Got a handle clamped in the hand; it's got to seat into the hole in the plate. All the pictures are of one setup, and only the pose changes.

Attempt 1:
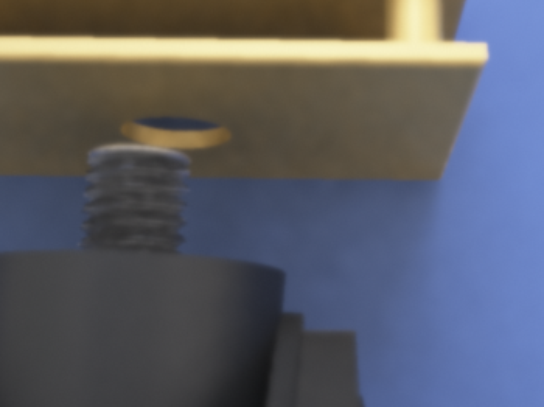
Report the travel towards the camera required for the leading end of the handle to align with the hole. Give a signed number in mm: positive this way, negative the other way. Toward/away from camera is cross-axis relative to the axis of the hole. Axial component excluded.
-2.1

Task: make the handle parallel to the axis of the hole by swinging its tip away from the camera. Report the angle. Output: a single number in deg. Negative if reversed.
3

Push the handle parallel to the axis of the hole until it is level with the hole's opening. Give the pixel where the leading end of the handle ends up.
(142, 125)

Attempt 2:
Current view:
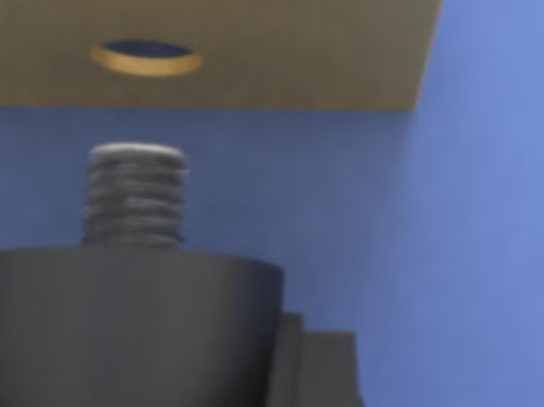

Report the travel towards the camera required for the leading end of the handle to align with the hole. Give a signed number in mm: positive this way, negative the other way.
0.0

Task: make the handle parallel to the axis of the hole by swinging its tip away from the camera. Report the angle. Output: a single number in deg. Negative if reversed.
0

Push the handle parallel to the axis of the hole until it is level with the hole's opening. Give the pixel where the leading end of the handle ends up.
(146, 58)

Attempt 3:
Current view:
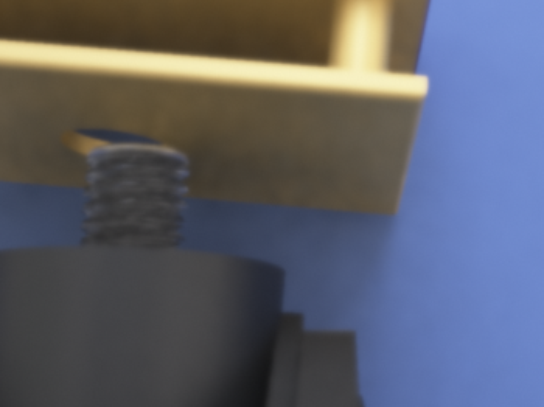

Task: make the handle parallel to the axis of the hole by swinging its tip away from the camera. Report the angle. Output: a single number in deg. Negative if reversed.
2

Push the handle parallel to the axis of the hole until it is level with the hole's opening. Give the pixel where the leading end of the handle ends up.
(140, 149)

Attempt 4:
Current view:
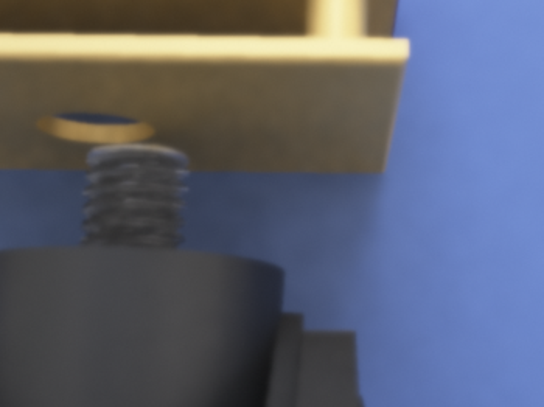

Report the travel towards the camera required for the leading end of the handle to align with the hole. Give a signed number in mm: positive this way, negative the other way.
1.8

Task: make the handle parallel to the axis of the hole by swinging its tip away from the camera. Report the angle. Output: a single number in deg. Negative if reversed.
0

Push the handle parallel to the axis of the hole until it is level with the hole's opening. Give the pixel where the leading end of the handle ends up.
(140, 136)

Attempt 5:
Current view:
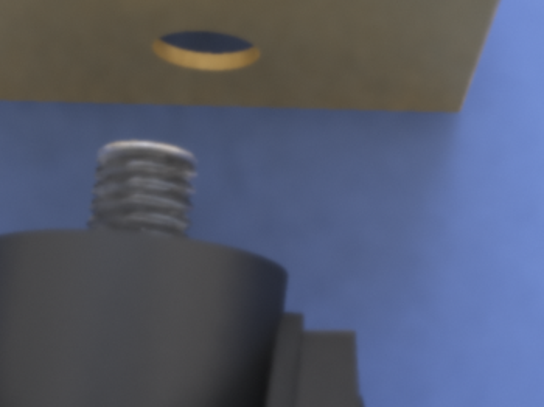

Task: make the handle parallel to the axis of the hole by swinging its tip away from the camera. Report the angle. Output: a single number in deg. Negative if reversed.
-2

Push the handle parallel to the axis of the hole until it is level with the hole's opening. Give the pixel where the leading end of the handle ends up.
(159, 48)

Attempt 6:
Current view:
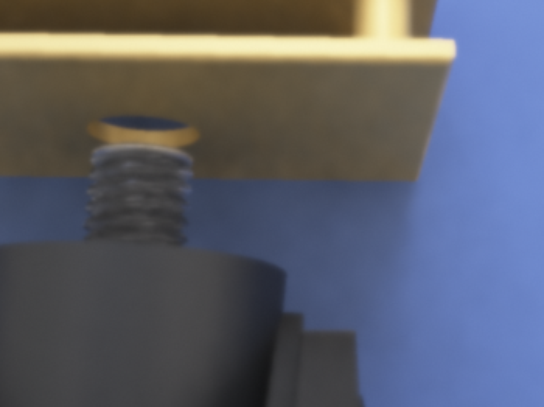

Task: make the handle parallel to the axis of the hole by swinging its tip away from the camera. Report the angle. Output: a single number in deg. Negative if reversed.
1

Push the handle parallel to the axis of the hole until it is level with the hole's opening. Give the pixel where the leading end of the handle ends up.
(145, 132)

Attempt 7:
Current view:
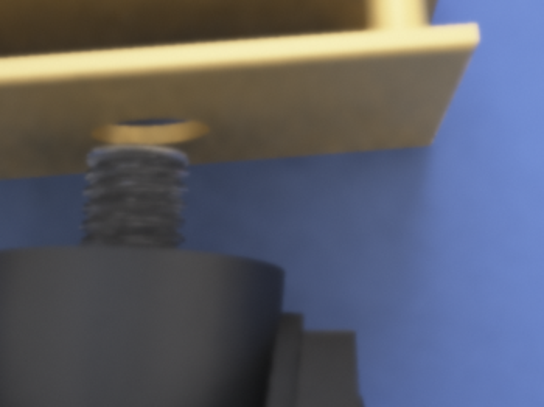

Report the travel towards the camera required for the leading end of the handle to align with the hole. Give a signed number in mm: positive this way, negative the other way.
3.8

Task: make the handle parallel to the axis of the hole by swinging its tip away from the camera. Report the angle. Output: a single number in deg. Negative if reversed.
-2

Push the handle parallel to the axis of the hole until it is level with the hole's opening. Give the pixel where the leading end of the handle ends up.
(138, 141)

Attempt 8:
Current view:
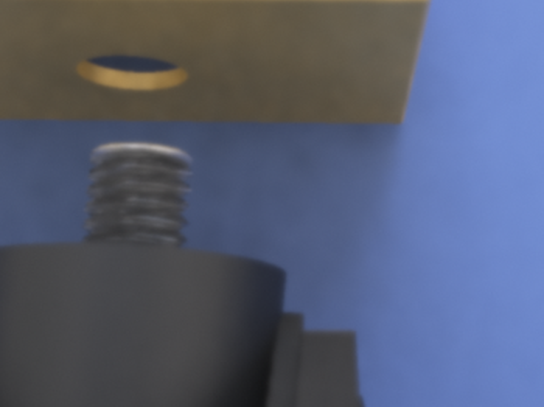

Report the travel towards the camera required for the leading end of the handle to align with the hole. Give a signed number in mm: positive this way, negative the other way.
-0.7

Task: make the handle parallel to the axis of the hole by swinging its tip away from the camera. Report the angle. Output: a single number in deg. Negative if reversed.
-1

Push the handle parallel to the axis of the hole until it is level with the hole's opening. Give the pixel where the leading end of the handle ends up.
(149, 72)
